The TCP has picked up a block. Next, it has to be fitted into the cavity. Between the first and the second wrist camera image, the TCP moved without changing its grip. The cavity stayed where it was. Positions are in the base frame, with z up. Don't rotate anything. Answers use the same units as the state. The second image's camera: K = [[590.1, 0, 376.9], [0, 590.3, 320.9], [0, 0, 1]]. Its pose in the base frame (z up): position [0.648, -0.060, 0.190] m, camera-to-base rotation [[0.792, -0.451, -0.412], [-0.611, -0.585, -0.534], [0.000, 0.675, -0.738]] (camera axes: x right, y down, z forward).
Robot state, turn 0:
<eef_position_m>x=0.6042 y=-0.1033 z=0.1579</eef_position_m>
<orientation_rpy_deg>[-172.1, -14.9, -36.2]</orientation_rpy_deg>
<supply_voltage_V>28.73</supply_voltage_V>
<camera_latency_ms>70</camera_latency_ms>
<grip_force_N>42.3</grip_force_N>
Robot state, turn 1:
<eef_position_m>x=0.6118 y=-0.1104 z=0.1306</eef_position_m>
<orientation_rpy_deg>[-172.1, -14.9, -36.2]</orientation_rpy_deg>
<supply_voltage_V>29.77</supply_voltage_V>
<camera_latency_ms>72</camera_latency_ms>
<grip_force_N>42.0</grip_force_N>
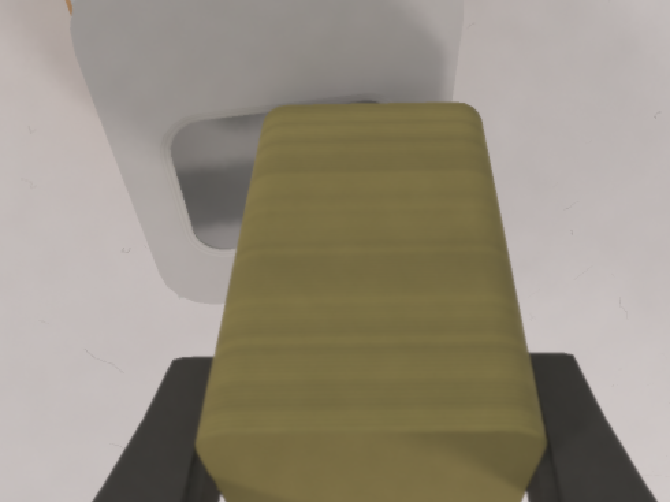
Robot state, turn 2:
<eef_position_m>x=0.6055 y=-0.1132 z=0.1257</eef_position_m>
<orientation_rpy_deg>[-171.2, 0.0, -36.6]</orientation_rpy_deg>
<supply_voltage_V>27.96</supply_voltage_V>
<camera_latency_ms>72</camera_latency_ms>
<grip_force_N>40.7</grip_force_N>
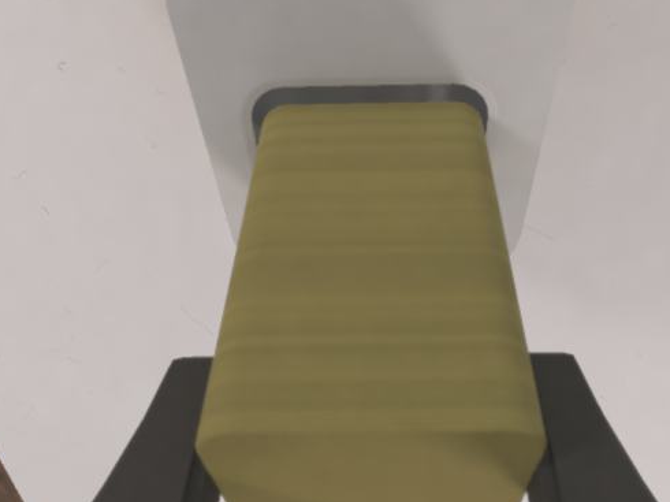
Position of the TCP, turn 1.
x=0.6118 y=-0.1104 z=0.1306
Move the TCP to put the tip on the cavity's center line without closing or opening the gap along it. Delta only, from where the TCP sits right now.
x=0.0003 y=0.0012 z=0.0002
